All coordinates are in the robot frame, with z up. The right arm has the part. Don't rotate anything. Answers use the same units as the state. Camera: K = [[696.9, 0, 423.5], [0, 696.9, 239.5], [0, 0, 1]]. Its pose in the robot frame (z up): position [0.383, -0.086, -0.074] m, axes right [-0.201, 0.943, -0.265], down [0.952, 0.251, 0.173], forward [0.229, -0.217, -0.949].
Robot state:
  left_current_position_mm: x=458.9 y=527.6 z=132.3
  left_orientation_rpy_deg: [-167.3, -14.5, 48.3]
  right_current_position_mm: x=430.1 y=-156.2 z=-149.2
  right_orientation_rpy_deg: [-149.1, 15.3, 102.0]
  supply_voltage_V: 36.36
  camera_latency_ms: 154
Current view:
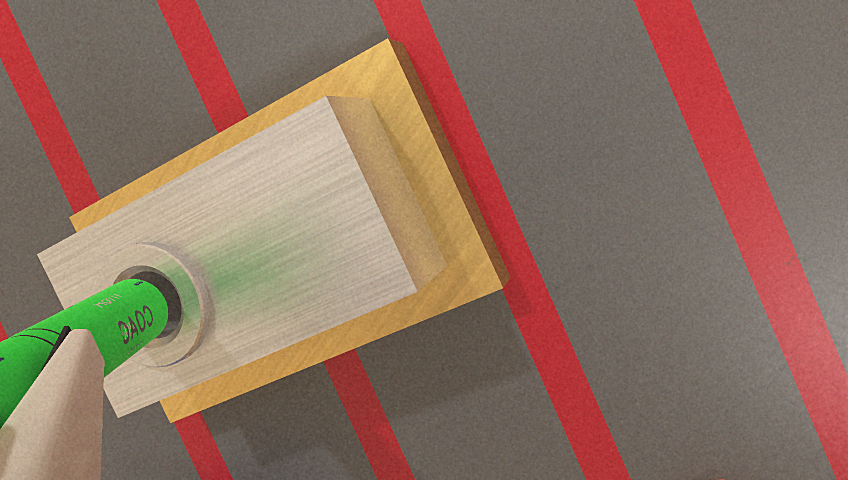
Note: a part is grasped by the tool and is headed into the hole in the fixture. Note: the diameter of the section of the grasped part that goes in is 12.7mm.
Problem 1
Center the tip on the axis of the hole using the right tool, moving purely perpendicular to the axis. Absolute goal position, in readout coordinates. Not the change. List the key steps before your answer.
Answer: Now at x=430.1 y=-156.2 z=-149.2
Move by x=0.1 y=0.0 z=0.0
x: 430.1 + 0.1 = 430.2
y: -156.2 + 0.0 = -156.2
z: -149.2 + 0.0 = -149.2
Answer: x=430.2 y=-156.2 z=-149.2
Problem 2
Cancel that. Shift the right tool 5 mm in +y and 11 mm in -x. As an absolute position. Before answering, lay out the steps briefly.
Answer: Now at x=430.1 y=-156.2 z=-149.2
Move by x=-11.0 y=5.0 z=0.0
x: 430.1 - 11.0 = 419.1
y: -156.2 + 5.0 = -151.2
z: -149.2 + 0.0 = -149.2
Answer: x=419.1 y=-151.2 z=-149.2
